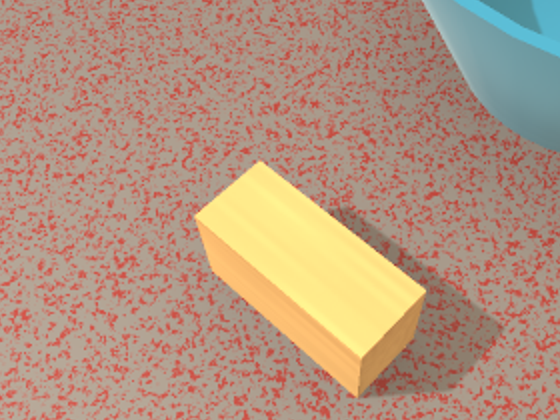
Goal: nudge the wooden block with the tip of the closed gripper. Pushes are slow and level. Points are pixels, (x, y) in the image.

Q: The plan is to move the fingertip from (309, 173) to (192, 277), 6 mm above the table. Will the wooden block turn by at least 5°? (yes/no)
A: yes
